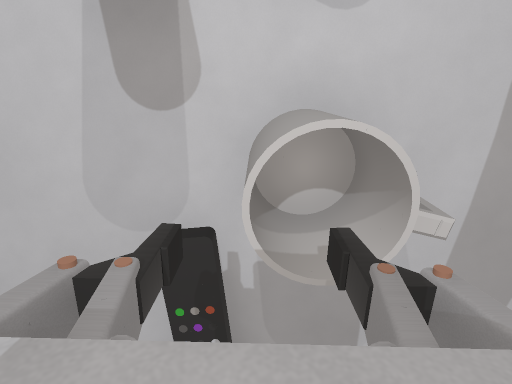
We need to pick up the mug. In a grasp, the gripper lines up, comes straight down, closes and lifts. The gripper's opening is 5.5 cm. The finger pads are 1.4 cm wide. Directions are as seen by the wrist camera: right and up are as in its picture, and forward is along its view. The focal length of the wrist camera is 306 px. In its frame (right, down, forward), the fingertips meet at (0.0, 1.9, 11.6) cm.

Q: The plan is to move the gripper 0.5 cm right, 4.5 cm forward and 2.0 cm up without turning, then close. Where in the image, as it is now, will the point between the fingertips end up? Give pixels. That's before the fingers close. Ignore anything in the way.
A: (264, 190)

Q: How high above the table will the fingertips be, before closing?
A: 6.4 cm

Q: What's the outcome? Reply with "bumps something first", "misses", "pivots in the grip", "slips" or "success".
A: success

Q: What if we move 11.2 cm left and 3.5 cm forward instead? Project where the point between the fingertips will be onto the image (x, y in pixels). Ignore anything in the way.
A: (27, 231)

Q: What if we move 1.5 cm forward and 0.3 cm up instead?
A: (255, 229)

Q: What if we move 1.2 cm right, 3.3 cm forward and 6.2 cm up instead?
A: (281, 103)

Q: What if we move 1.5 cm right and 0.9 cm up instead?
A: (294, 218)

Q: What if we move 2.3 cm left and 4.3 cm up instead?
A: (195, 128)

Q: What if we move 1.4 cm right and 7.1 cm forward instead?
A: (279, 223)

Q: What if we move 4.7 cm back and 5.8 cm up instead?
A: (254, 21)

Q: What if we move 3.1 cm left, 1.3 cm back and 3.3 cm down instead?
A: (162, 347)
